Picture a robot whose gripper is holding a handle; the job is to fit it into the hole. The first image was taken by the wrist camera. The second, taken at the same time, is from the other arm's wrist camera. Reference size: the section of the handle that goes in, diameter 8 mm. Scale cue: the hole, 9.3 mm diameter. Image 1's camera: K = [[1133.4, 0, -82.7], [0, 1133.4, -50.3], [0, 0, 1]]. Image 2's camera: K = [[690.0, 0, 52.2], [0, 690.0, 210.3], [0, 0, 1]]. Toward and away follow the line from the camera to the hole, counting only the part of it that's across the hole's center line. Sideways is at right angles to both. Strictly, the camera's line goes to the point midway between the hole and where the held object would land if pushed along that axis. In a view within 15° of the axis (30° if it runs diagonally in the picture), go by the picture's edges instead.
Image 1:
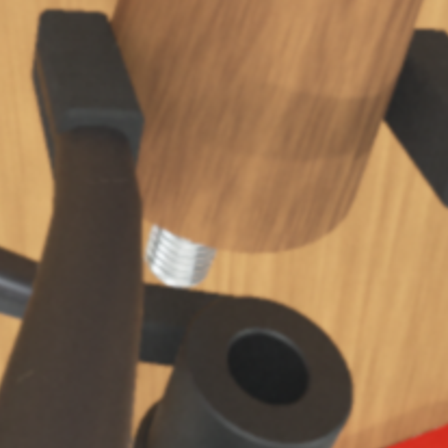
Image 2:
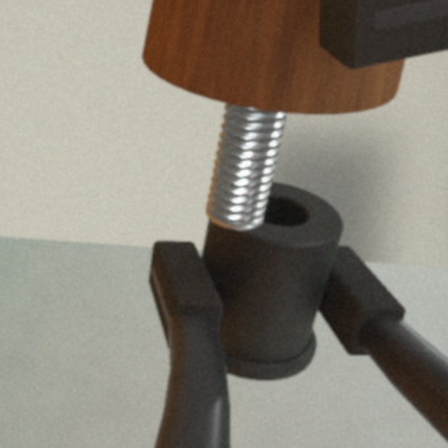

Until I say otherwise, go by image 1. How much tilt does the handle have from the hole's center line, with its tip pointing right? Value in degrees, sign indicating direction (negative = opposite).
0
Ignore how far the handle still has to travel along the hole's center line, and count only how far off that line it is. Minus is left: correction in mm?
14 mm
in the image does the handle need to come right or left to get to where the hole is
right
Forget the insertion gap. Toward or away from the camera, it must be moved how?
Toward the camera
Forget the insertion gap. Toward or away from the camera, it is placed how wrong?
Too far away from the camera
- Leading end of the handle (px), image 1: (176, 260)
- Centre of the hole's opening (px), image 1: (268, 366)
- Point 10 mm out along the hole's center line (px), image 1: (291, 315)
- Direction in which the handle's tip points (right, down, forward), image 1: [-0.07, 0.79, 0.61]
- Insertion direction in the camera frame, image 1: [-0.07, 0.79, 0.61]
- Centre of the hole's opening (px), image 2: (277, 209)
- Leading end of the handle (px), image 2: (233, 216)
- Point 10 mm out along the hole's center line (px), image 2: (291, 150)
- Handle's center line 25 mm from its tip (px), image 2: (271, 35)
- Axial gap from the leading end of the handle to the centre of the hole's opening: 5 mm
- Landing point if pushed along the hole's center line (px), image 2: (227, 244)
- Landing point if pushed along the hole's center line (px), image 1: (168, 284)
